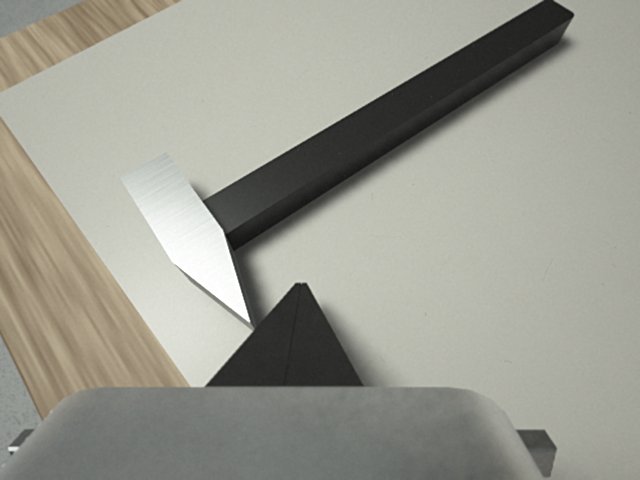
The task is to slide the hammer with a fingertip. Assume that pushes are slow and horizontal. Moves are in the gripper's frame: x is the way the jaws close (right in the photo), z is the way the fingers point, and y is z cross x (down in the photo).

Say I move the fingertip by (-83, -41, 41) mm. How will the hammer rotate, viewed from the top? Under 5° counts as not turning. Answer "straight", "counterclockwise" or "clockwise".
clockwise

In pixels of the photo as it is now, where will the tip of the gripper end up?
(131, 176)

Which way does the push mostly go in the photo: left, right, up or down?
left

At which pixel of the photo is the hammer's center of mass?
(227, 211)
